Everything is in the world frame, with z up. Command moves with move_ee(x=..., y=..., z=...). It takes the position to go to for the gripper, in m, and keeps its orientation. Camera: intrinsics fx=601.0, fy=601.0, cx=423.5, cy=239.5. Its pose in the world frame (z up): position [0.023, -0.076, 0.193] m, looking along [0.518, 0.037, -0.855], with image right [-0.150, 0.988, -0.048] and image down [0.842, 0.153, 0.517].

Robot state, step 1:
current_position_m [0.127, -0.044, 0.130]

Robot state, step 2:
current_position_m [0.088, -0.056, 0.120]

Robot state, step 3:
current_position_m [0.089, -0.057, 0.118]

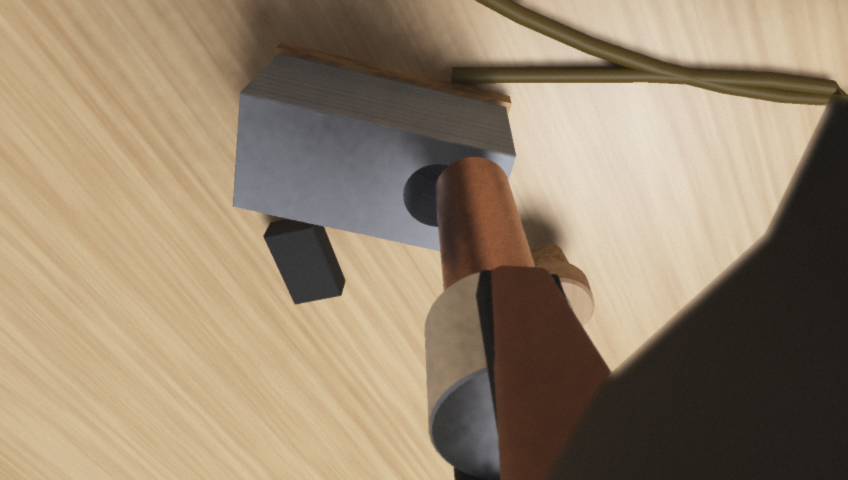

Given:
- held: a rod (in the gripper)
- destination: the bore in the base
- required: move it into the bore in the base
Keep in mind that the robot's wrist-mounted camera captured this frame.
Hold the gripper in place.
move_ee(x=0.089, y=-0.057, z=0.118)
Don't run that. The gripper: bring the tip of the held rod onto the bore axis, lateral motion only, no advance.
move_ee(x=0.098, y=-0.064, z=0.118)
